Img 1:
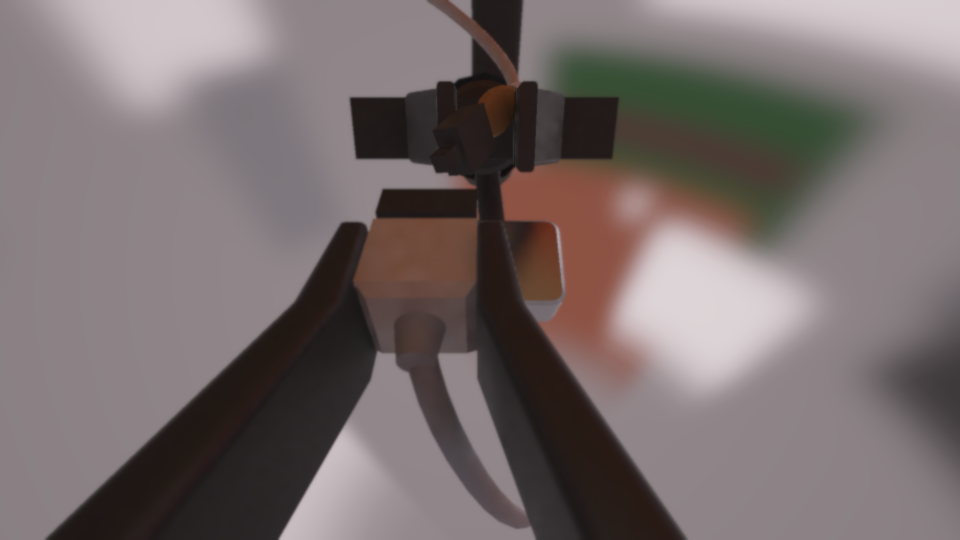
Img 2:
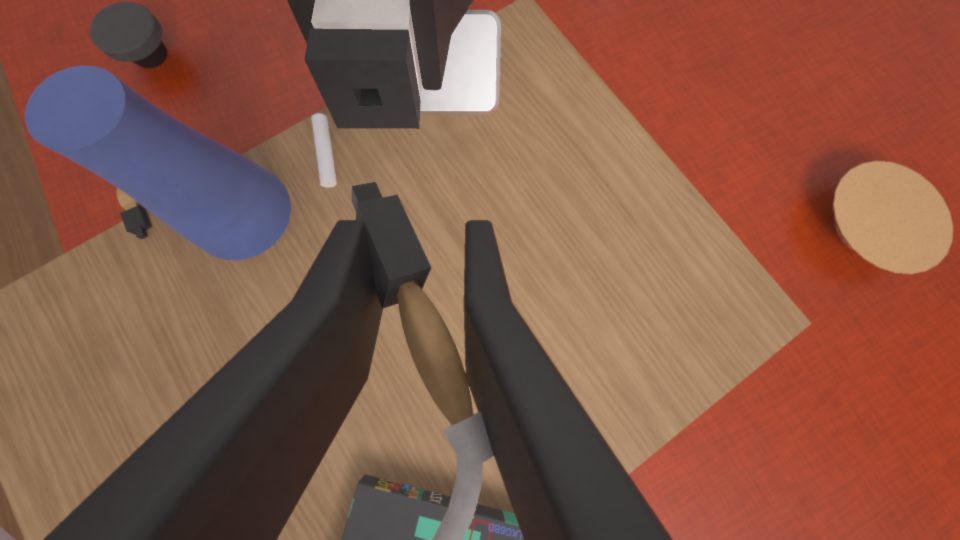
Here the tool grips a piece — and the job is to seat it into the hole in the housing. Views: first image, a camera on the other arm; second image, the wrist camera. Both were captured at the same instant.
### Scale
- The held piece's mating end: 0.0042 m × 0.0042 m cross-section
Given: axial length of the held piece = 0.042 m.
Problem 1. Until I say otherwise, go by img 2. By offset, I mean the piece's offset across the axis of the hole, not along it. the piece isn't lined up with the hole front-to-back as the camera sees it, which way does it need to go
forward, toward the camera
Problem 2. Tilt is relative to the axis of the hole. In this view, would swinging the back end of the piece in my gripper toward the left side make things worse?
No
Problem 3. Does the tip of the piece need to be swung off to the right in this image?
Yes.
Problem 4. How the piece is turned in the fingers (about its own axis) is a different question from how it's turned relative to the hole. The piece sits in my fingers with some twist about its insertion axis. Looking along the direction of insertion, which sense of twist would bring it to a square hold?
Counterclockwise
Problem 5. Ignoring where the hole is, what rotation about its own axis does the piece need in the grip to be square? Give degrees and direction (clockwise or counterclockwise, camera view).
18° counterclockwise
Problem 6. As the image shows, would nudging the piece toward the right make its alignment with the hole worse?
Yes
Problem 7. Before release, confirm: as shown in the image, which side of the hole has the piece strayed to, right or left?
Right
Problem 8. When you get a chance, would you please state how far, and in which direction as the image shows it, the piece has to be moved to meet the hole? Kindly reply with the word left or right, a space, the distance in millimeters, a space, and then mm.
left 0.9 mm
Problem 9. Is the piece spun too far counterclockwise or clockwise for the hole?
Clockwise
